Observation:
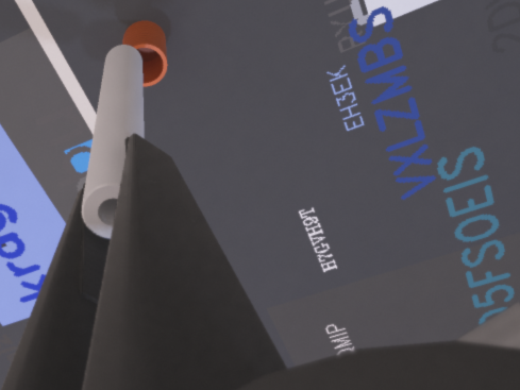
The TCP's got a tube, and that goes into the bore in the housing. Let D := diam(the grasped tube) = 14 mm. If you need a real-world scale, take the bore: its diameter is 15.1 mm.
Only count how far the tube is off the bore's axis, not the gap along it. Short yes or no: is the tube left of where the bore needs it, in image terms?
Yes

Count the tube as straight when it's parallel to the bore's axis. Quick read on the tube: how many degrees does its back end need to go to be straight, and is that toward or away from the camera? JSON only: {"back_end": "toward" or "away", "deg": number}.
{"back_end": "away", "deg": 8}

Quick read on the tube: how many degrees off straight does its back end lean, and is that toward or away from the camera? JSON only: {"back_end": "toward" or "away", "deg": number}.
{"back_end": "toward", "deg": 8}

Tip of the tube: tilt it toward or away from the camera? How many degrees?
Toward, 8°

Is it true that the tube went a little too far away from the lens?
No

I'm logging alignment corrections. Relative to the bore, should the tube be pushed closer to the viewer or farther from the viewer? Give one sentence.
It should be pushed farther from the viewer.
